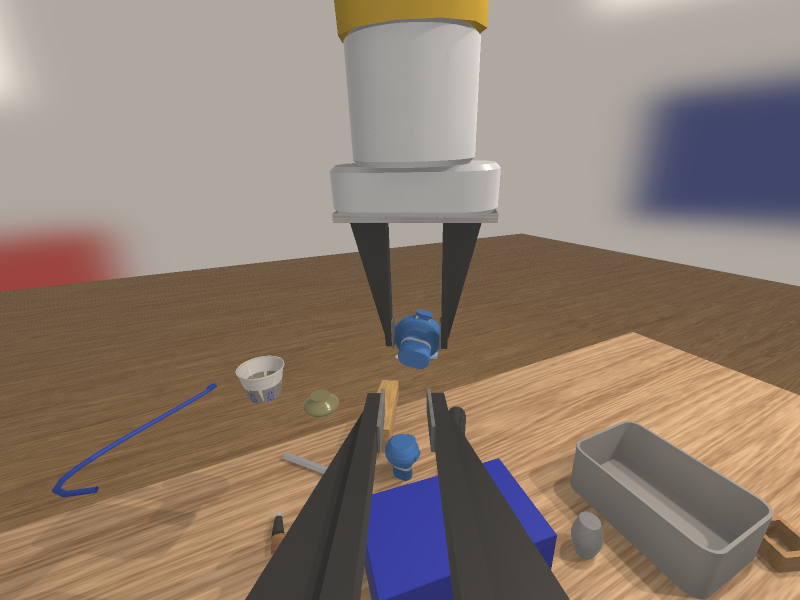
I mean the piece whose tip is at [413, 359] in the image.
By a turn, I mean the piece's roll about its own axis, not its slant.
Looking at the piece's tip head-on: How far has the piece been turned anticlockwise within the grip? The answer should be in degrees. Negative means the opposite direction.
-14.8
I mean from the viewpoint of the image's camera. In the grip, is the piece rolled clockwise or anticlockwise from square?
clockwise
